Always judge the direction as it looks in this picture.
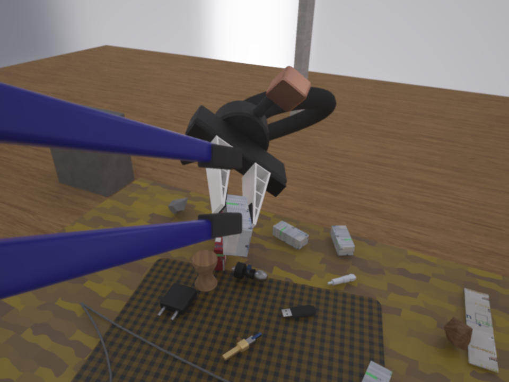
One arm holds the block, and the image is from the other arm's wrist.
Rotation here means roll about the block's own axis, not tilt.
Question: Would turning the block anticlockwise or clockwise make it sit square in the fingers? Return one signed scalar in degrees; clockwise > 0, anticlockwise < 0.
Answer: 27.4

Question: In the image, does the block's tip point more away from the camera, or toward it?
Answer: toward
